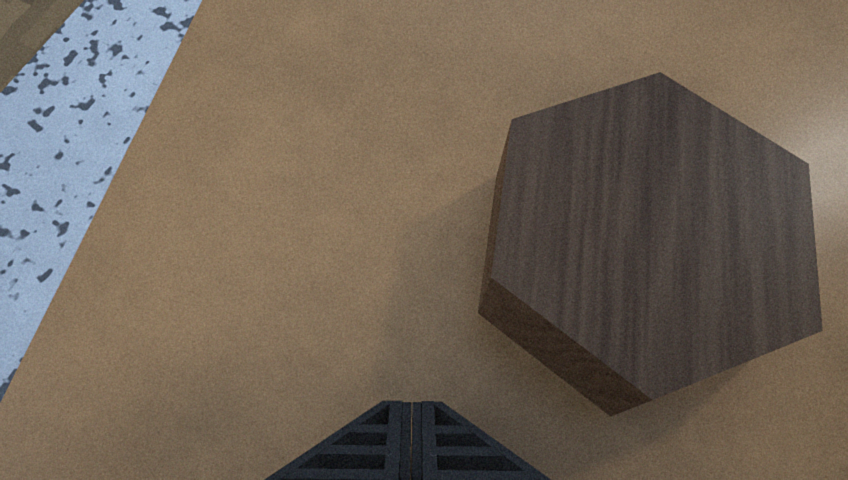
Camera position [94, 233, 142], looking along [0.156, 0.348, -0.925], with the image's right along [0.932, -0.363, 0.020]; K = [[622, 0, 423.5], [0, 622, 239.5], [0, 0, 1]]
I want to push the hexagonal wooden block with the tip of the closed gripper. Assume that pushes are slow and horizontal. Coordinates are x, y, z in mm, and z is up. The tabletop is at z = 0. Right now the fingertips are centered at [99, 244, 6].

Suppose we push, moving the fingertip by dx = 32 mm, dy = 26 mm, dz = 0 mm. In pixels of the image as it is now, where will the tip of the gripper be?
[501, 272]

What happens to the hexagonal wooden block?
It slides, and turns clockwise by about 10° (seen from above).

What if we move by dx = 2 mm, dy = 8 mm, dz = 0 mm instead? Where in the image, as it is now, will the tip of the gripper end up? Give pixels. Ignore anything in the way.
[405, 394]

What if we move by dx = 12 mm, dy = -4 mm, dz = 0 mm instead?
[471, 427]

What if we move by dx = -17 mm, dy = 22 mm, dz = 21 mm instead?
[282, 340]

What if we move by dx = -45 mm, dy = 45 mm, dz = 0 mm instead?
[151, 311]

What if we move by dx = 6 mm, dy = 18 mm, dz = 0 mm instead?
[407, 343]

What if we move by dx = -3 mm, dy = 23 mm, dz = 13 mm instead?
[359, 321]
